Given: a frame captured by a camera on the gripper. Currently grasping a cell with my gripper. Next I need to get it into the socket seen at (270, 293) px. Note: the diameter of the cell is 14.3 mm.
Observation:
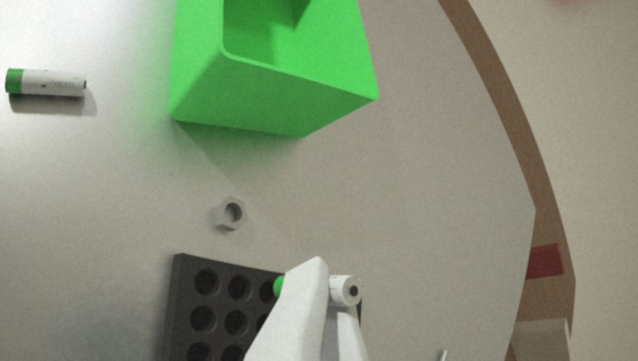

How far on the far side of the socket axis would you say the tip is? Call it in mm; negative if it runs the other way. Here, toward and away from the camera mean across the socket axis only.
-8.5

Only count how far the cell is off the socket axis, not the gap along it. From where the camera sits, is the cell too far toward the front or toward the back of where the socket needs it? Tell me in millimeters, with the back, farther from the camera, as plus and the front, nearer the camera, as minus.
-8.5 mm

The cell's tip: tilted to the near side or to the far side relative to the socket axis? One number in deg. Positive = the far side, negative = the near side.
-3
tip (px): (283, 288)
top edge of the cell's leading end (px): (283, 275)
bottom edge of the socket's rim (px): (270, 305)
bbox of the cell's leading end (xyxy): [272, 275, 293, 300]
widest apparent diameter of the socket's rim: 24 px
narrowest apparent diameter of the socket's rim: 21 px
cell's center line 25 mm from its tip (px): (314, 289)
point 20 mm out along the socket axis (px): (289, 293)
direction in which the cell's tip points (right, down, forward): [-0.69, 0.21, 0.70]
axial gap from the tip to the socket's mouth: 26.6 mm
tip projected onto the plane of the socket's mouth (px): (258, 287)
